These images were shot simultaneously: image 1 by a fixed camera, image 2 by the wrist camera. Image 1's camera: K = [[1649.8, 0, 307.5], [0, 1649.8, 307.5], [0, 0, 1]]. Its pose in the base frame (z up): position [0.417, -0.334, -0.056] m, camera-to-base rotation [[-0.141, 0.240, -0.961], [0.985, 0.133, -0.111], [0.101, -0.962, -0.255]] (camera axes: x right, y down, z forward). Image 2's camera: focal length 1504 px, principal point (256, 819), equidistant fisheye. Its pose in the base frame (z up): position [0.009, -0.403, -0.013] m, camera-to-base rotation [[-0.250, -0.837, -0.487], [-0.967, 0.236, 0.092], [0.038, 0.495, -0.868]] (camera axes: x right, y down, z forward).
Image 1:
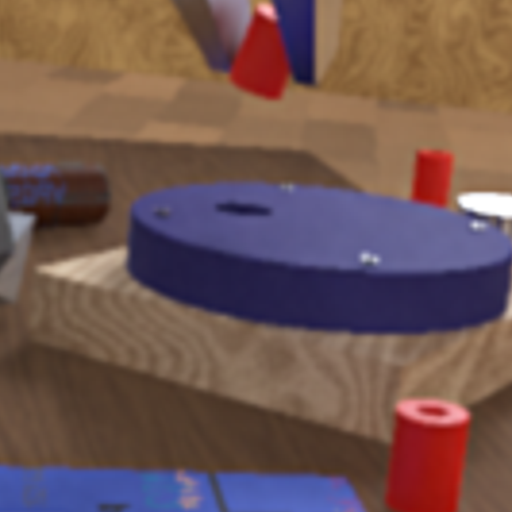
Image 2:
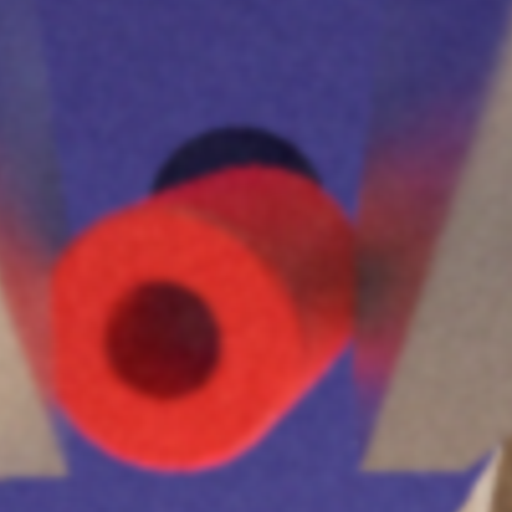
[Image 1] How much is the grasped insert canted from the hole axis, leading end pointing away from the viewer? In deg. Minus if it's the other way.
+6
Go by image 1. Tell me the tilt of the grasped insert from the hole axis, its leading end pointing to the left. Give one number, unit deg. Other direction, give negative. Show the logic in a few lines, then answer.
Leading end at (254, 88)
10 mm back along its center line: (268, 53)
If it were straight, that would be at (258, 50)
The difference has a component of 10.5 px to the right
At about 3.87 px/mm, that's 10.5 / 3.87 = 2.7 mm
Its rear end leans asin(2.7 / 10) = 16° that way, so its leading end points to the left
Answer: +16
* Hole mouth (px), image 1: (244, 209)
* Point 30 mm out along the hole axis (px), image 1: (254, 96)
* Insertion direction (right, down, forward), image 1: [-0.10, 0.96, 0.25]
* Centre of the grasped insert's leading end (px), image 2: (257, 277)
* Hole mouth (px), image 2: (237, 213)
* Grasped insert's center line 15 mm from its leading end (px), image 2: (190, 321)
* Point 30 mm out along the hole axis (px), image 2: (249, 264)
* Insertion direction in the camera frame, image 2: [-0.04, -0.49, 0.87]
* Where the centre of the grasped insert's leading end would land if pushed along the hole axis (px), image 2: (242, 220)
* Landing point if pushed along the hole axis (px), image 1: (243, 208)
